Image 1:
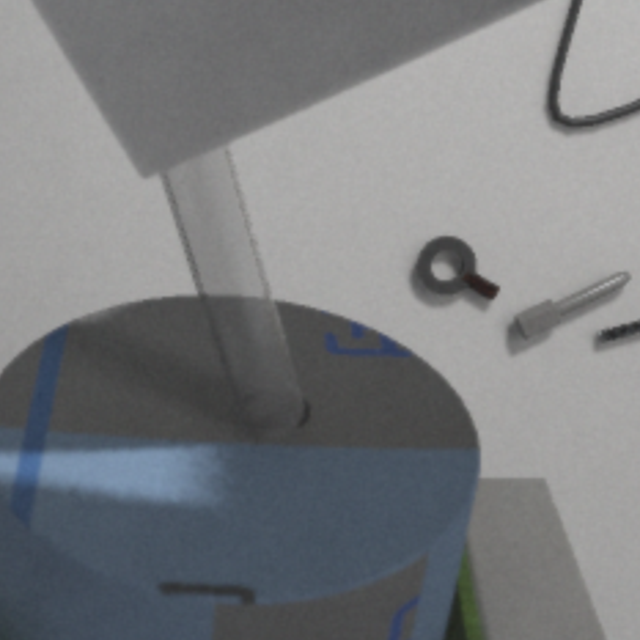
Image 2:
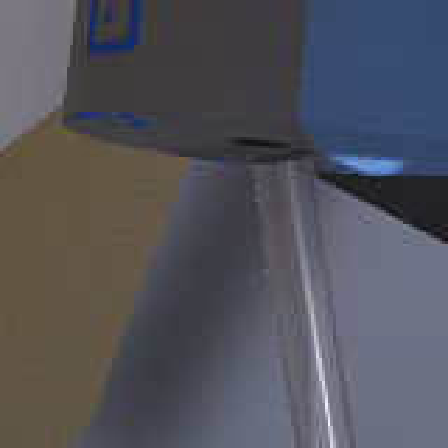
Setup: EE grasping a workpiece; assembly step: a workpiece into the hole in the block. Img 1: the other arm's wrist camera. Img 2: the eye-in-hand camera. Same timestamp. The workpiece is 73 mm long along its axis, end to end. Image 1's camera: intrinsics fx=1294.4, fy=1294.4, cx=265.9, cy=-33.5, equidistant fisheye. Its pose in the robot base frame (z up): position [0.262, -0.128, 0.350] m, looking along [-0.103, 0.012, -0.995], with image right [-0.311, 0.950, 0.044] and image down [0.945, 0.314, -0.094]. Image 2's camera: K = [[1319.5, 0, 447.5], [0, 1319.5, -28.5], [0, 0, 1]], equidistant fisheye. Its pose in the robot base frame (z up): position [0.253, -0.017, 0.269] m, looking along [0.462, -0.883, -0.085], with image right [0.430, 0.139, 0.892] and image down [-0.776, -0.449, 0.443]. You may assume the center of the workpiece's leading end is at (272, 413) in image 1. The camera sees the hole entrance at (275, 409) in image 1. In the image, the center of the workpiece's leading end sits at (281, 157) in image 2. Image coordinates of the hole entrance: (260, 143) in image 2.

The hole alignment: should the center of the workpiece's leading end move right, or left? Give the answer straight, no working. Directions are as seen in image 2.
Left
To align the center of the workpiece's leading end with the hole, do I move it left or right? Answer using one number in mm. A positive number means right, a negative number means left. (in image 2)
-2
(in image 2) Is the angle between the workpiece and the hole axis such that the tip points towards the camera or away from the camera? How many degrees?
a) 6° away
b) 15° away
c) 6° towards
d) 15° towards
d
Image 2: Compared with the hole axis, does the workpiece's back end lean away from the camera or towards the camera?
Away
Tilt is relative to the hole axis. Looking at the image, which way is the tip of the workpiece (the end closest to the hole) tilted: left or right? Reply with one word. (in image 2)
left
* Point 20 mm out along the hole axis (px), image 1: (297, 178)
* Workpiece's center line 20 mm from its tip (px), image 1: (211, 215)
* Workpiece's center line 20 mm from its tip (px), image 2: (317, 393)
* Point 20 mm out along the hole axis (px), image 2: (240, 395)
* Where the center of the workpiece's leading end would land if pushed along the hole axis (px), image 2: (282, 145)
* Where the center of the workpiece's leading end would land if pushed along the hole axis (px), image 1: (271, 423)
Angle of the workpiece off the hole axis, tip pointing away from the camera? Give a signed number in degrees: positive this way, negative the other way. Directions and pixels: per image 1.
13
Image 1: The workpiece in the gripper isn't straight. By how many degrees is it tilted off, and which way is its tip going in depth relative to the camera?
13°, tip away from the camera
